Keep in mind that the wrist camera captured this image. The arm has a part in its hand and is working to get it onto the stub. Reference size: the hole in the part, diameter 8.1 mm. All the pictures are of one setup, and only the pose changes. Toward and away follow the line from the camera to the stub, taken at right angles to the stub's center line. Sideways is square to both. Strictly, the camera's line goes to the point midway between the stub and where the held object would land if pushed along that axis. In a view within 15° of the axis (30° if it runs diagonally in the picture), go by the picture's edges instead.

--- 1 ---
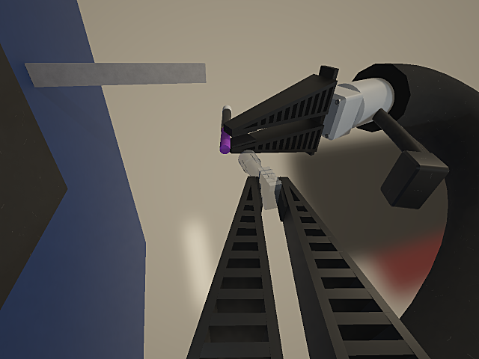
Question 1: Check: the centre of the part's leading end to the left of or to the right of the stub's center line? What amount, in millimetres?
right, 15.7 mm
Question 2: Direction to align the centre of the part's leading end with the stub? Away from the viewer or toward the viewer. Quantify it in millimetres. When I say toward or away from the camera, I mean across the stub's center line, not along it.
toward, 4.4 mm
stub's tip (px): (224,149)
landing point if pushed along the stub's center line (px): (246,154)

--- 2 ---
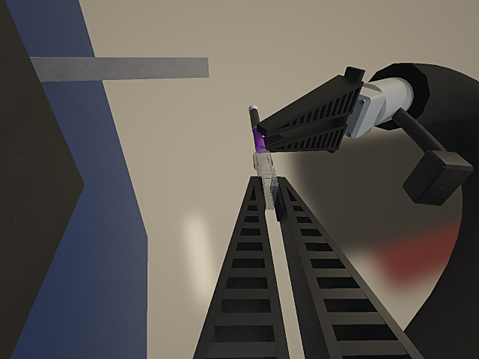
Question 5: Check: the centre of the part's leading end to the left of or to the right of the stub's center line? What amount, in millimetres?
0.0 mm
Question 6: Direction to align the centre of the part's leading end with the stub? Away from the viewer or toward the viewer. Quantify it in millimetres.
0.0 mm
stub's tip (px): (260,149)
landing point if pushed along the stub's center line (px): (260,149)

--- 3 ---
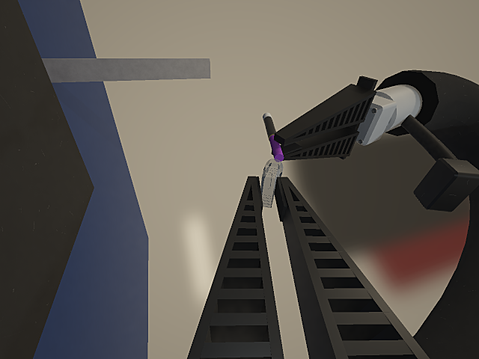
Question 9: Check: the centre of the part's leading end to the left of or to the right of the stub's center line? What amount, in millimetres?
left, 5.3 mm
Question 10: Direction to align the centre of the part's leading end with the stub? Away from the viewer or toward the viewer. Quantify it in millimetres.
away, 2.1 mm
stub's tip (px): (279,158)
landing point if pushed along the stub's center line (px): (271,157)

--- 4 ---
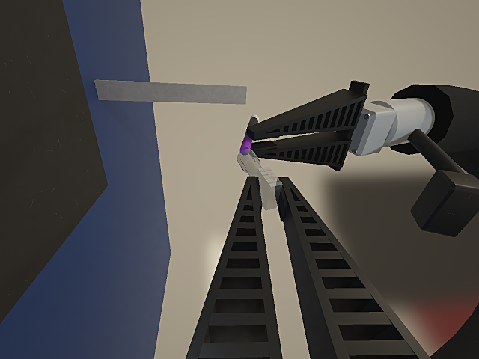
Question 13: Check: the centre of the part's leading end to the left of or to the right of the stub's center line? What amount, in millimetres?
right, 1.8 mm
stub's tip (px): (244,150)
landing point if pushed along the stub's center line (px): (247,151)

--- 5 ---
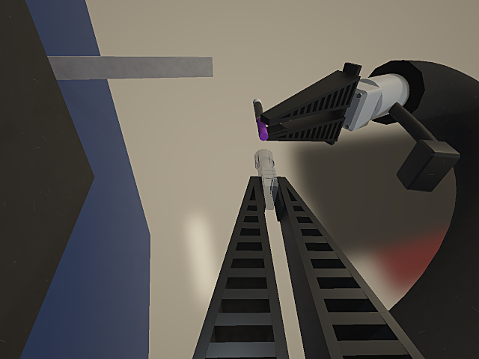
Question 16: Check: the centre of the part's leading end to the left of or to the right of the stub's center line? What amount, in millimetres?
left, 2.8 mm
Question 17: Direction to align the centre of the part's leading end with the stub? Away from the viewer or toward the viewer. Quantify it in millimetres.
away, 0.8 mm
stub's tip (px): (263,136)
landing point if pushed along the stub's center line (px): (260,136)

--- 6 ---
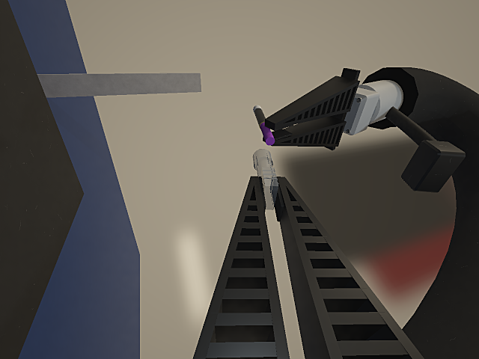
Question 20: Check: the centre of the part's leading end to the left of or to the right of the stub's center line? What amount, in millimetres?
left, 9.7 mm
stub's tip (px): (270,141)
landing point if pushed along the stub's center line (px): (257,142)

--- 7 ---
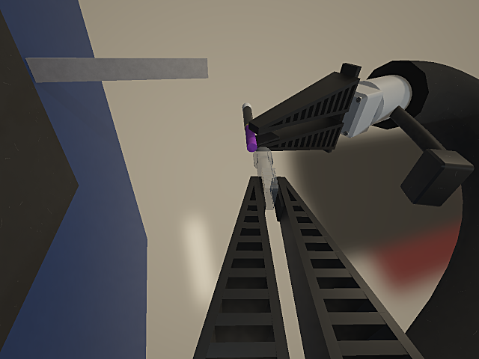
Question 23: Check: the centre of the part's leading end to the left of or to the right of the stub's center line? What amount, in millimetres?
right, 6.5 mm
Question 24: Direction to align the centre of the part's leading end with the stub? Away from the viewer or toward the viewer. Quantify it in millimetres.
toward, 3.7 mm
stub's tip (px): (252,147)
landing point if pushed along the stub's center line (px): (261,150)

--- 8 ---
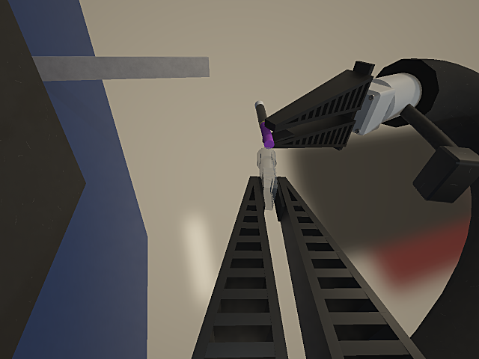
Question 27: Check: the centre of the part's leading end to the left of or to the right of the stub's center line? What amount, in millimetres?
left, 3.7 mm
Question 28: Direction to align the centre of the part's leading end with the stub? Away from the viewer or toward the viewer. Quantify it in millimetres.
toward, 2.6 mm
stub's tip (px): (269,144)
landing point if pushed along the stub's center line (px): (264,148)
